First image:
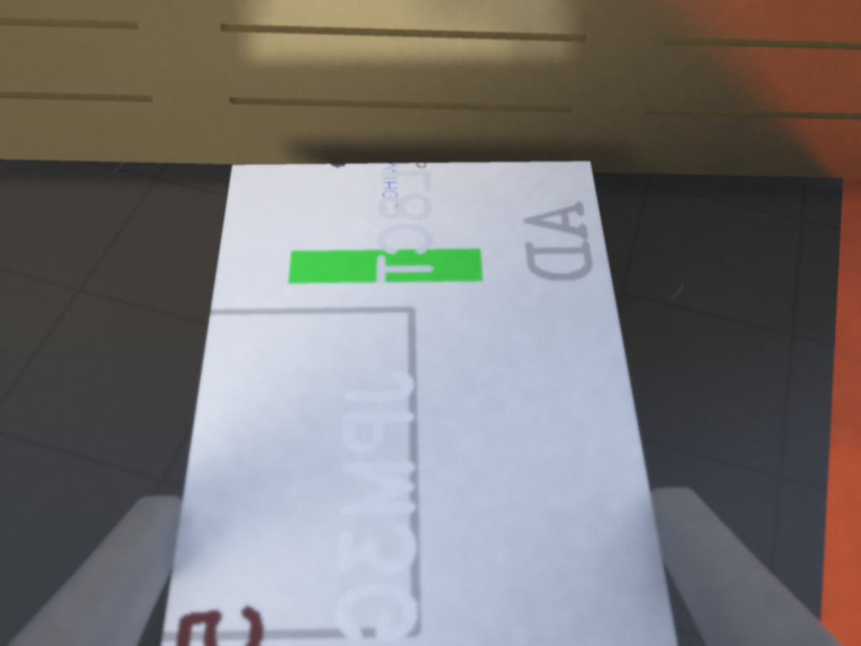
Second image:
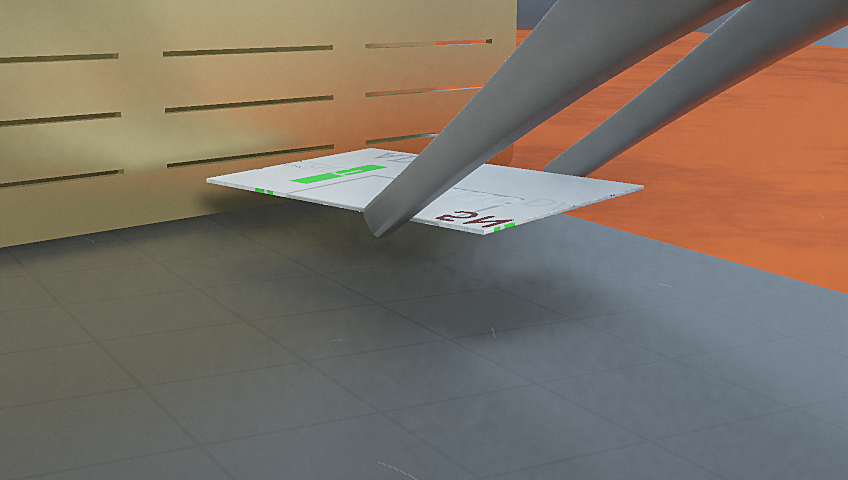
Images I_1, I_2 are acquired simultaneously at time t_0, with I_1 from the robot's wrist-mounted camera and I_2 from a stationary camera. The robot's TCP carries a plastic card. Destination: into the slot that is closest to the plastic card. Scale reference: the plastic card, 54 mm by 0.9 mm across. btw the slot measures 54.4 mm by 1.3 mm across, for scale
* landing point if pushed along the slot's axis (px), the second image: [260, 158]
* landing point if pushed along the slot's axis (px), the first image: [410, 109]
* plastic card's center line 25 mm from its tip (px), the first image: [413, 288]
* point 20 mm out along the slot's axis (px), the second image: [307, 164]
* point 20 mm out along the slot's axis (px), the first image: [403, 191]
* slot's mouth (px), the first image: [402, 104]
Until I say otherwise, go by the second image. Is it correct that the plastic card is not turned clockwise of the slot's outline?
Yes
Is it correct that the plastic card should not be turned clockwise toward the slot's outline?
No
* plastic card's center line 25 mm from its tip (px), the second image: [362, 175]
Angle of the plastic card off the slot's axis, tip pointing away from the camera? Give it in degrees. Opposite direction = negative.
0
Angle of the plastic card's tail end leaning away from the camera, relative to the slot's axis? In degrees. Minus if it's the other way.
0
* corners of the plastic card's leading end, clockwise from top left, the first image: [241, 164], [580, 160], [580, 165], [242, 168]
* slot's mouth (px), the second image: [255, 155]
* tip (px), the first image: [411, 164]
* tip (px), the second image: [293, 163]
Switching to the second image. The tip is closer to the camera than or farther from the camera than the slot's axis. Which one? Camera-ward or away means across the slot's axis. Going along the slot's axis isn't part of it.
farther
